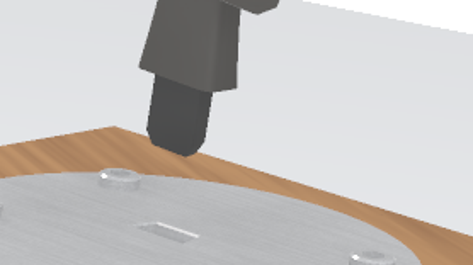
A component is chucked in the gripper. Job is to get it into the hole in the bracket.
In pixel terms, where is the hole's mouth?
[166, 231]
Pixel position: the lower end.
[175, 149]
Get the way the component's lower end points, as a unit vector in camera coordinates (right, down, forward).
[-0.13, 0.91, 0.40]
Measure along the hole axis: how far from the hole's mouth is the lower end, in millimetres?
11.7 mm
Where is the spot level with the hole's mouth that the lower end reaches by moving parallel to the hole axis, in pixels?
[166, 224]
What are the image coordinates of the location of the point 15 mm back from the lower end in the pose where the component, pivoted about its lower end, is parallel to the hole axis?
[187, 50]
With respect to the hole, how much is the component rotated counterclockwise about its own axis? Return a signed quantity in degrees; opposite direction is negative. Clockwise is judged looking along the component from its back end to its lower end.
-1
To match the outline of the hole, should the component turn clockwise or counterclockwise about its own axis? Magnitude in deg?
1° counterclockwise
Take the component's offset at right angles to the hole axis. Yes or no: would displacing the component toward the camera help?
Yes
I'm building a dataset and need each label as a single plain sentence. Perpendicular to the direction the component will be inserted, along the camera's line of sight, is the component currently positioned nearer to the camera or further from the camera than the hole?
It is positioned further from the camera.
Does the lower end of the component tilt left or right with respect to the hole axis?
Left
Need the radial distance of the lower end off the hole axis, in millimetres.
3.6
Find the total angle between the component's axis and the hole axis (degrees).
3
